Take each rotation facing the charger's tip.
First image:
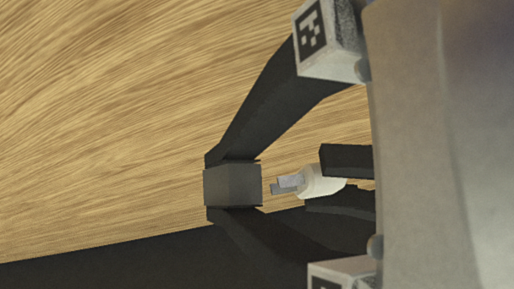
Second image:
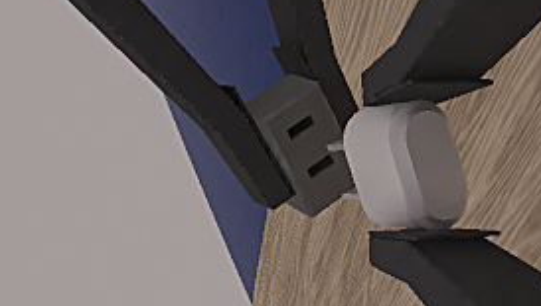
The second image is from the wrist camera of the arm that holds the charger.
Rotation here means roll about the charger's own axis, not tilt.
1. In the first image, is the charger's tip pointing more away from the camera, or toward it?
toward
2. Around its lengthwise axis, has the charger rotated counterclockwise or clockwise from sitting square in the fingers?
clockwise
